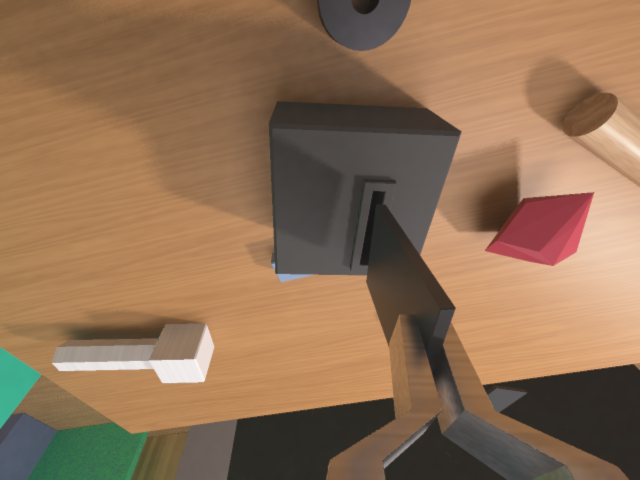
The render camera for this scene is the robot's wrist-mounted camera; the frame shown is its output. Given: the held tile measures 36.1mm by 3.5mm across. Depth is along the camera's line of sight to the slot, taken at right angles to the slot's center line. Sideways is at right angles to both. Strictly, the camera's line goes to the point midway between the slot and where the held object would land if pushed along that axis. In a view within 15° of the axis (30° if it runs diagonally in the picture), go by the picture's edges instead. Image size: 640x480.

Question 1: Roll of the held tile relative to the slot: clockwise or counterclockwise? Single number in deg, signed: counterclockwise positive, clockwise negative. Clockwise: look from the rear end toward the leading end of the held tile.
2
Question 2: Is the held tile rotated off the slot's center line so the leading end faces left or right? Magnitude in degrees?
Left, 4°
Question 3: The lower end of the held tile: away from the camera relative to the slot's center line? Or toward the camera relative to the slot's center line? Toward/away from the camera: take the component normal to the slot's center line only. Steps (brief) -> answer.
Leading end at (374, 246), slot at (371, 231)
Gap along the axis ≈ 8.3 mm
Pushed straight in, it lands at (371, 233)
Its miss has a component of 2.1 px away from the camera
Scale that way ≈ 1.9 px/mm
Offset = 2.1 / 1.9 = 1.1 mm
Answer: Away
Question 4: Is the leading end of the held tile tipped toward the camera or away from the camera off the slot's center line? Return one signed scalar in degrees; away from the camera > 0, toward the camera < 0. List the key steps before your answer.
If it were straight, the held tile would be seen about 40° from end-on
It's seen about 36° from end-on
Its rear end leans 40 - 36 = 4° toward the camera, so its leading end points away from the camera
Answer: 4
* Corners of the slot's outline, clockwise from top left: (372, 191), (385, 191), (369, 265), (359, 265)
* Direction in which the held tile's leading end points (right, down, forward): [-0.07, -0.51, 0.86]
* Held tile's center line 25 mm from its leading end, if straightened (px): (389, 292)
